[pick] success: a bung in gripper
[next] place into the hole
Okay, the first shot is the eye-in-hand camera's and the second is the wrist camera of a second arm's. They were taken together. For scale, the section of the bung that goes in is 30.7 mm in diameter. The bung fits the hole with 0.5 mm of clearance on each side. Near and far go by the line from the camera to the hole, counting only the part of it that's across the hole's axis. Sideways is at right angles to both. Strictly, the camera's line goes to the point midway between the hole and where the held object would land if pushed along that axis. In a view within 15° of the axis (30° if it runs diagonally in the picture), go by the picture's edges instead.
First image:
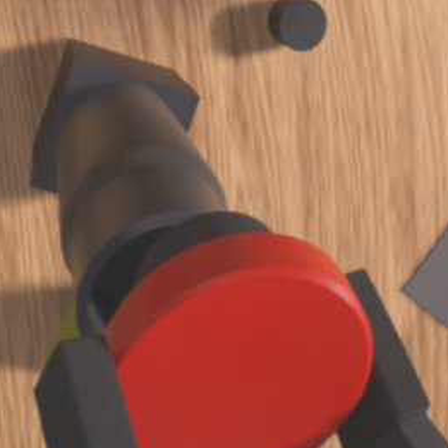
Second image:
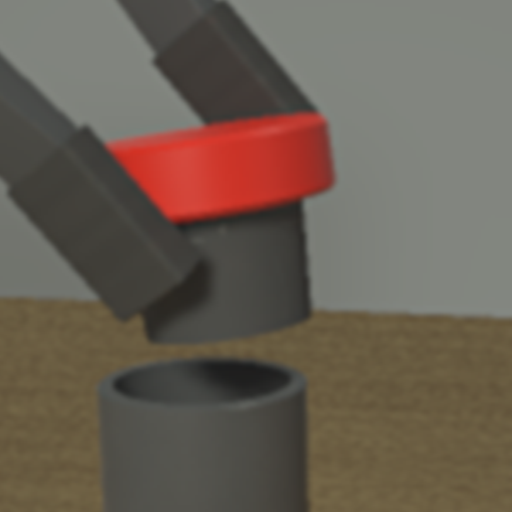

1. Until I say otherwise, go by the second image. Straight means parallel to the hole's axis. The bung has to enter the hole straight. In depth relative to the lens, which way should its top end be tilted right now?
Toward the lens
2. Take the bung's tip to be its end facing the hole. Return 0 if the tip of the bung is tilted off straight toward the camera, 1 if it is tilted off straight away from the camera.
0
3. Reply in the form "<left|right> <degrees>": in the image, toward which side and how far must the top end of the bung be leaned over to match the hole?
right 7
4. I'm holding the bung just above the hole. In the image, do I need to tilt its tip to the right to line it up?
No
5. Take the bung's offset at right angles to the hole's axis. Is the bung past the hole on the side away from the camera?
No
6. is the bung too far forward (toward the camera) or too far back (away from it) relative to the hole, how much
too far forward, 9 mm
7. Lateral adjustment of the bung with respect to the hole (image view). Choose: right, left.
Left
